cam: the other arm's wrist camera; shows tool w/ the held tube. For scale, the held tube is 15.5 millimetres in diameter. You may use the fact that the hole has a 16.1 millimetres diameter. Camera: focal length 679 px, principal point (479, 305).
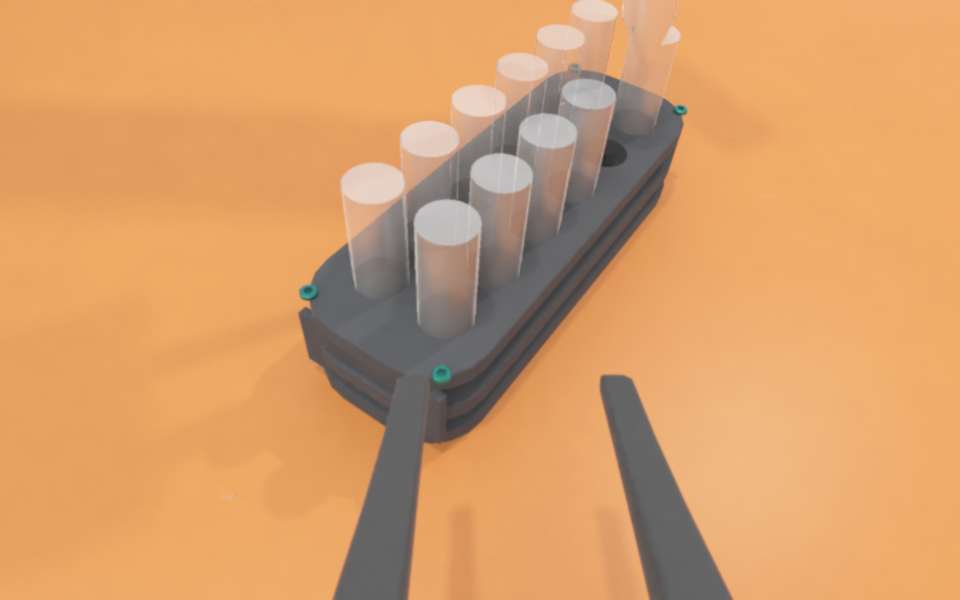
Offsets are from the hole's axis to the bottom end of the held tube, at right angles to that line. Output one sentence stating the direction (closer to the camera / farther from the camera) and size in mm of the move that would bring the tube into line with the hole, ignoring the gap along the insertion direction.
Move it 4.3 mm closer to the camera.

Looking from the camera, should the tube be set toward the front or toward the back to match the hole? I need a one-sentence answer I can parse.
It should be set toward the front.

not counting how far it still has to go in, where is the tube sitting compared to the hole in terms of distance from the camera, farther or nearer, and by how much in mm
farther, 4.3 mm

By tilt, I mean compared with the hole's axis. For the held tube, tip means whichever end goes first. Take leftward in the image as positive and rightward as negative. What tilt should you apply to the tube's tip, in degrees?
9°

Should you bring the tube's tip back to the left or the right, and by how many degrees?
The left, 9°

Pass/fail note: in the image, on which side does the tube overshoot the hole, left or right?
Right

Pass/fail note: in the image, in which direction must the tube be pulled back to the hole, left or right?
Left

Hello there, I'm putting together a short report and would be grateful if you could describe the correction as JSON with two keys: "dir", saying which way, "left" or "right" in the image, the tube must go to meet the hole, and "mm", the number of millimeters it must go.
{"dir": "left", "mm": 6.1}
